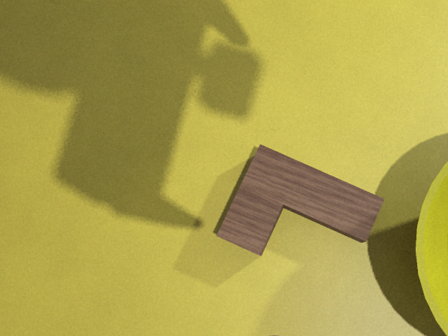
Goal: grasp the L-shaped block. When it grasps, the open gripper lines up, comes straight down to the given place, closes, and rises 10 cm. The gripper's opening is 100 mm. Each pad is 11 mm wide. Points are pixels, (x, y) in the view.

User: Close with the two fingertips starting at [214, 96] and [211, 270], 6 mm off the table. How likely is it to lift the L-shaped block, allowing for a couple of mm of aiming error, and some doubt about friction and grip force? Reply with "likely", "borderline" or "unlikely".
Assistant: unlikely
